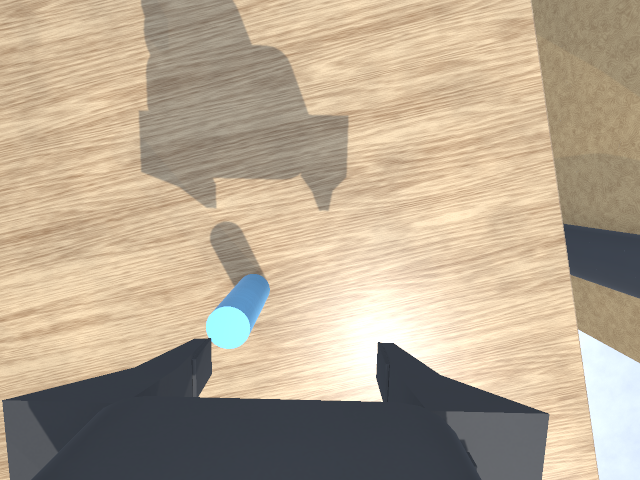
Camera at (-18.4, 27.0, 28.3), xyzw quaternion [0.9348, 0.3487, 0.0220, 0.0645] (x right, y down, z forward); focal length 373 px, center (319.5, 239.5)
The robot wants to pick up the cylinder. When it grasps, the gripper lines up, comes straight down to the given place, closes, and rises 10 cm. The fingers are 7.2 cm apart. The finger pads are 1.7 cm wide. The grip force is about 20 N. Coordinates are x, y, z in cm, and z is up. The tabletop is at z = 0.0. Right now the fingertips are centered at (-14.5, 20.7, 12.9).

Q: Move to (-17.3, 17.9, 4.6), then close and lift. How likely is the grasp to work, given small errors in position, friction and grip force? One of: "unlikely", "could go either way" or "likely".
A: likely
